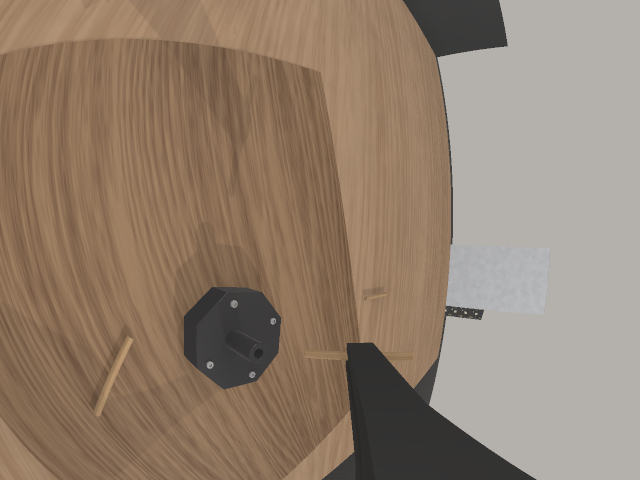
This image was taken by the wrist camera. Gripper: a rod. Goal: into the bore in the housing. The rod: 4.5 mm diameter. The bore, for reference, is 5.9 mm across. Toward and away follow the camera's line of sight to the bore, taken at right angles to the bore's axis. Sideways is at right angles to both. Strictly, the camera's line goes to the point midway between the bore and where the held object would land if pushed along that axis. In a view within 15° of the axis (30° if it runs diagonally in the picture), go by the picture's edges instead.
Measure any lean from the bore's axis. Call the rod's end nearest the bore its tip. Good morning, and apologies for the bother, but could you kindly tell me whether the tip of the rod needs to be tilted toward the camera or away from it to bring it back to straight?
Away
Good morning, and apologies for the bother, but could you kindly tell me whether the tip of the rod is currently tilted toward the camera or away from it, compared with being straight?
Toward
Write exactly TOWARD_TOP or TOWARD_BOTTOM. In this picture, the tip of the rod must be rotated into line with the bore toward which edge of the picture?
TOWARD_TOP
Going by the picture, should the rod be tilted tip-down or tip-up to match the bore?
tip-up
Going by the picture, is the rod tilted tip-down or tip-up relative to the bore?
tip-down
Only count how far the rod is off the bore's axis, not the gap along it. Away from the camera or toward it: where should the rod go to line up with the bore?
Toward it
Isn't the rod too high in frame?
Yes
